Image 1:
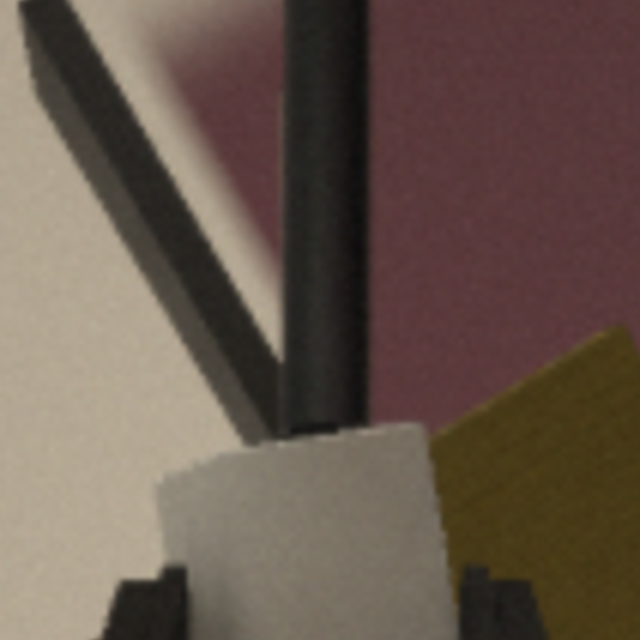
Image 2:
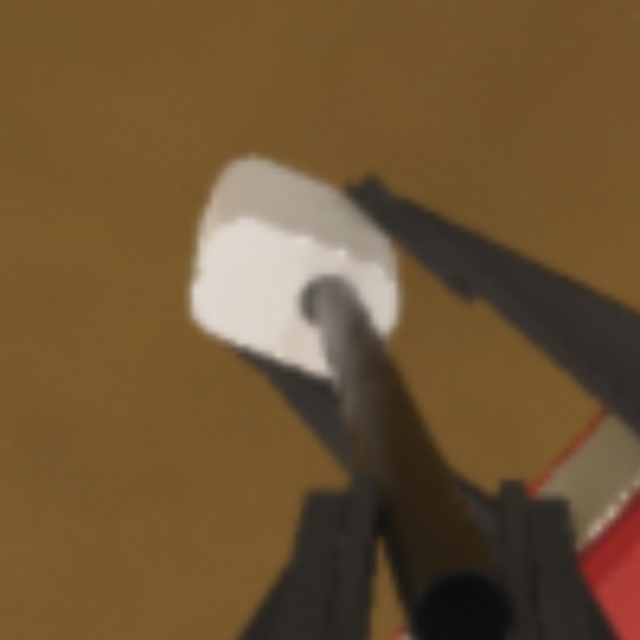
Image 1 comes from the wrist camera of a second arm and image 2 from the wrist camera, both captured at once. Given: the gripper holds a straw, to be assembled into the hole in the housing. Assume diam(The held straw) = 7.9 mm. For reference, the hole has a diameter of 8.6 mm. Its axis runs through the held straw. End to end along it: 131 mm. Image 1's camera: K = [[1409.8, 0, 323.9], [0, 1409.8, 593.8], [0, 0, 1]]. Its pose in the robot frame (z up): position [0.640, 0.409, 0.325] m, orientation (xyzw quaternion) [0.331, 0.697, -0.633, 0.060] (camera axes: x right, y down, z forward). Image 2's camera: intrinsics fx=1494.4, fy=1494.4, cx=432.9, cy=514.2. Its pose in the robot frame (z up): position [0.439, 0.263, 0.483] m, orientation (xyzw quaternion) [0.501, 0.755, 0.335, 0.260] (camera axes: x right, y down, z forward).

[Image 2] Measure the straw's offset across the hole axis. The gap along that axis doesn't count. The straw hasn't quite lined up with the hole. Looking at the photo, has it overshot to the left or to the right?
It has overshot to the right.

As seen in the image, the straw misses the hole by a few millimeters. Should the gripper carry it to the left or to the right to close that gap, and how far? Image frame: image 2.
To the left, 1.4 mm

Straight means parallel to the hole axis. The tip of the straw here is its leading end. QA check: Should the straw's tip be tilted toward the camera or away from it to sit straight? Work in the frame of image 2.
The tip should be tilted 11° toward the camera.

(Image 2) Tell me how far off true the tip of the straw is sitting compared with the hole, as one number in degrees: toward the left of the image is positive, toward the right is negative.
3°

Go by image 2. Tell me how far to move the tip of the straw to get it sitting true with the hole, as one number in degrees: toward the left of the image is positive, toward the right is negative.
-3°
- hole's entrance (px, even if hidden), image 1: (312, 445)
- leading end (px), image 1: (325, 431)
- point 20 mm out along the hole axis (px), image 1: (272, 217)
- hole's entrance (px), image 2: (325, 302)
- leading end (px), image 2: (335, 301)
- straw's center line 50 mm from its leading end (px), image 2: (363, 371)
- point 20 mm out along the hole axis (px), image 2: (329, 354)
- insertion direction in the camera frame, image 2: [-0.09, -0.49, 0.87]
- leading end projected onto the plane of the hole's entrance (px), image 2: (334, 299)
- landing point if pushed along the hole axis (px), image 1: (327, 442)

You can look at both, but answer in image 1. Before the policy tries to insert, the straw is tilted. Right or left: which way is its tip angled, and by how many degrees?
Left, 10 degrees

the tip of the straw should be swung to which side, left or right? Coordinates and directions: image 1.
right
